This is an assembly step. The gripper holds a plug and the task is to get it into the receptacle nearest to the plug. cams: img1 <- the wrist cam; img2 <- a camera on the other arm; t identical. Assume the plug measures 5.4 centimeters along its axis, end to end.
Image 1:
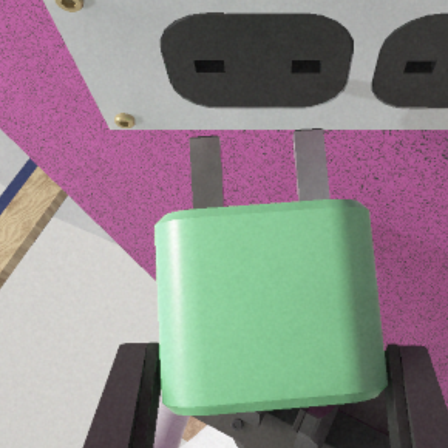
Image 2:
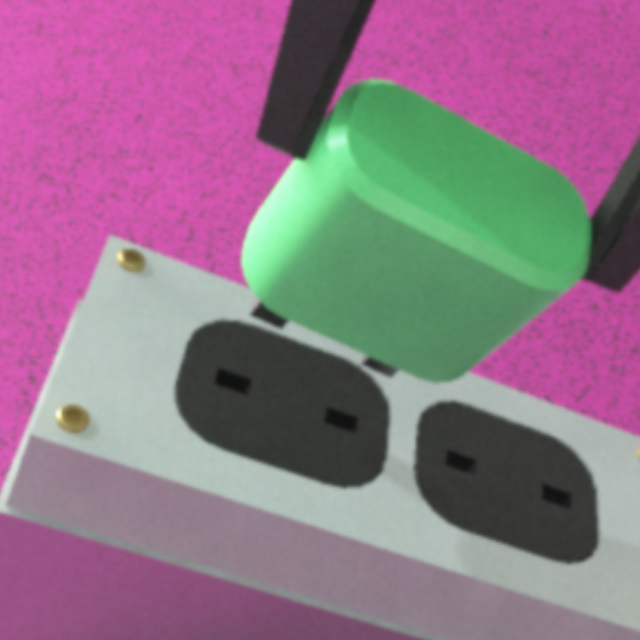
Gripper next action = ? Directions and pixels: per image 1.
Tilt the plug's back end 5° left and 15° toward the camera, pivoting on its tip. Then guide it straight in.
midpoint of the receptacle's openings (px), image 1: (258, 66)
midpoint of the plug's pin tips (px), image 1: (256, 134)
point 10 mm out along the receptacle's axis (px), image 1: (257, 103)
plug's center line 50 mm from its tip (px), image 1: (274, 376)
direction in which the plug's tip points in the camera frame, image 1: [-0.08, -0.98, 0.17]
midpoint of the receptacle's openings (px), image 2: (288, 401)
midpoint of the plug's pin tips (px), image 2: (322, 339)
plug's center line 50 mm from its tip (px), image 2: (458, 194)
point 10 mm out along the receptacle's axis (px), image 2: (307, 367)
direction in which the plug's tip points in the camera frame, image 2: [-0.49, 0.39, 0.78]
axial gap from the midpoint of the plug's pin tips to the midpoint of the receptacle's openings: 18 mm
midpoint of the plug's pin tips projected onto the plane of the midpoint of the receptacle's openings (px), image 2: (288, 401)
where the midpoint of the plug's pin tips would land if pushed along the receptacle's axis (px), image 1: (257, 66)
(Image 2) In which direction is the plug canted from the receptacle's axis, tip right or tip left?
left
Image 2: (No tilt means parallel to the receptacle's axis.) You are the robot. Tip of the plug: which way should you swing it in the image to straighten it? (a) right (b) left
a
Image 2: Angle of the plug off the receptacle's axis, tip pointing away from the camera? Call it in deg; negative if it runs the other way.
+14
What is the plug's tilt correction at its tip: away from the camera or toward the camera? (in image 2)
The tip needs 14° toward the camera.
